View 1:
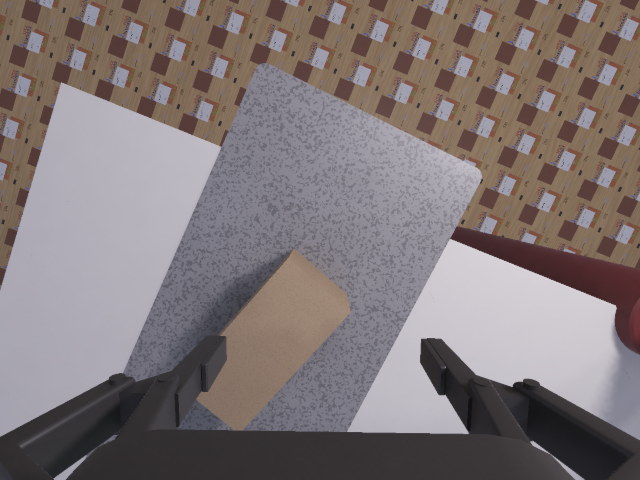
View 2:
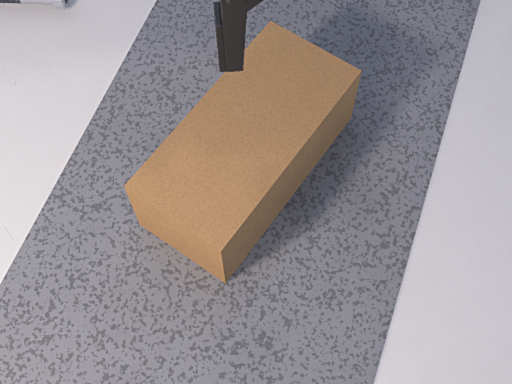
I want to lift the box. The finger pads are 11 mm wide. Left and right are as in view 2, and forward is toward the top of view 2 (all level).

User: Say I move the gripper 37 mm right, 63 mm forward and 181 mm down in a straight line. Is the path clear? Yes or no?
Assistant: No
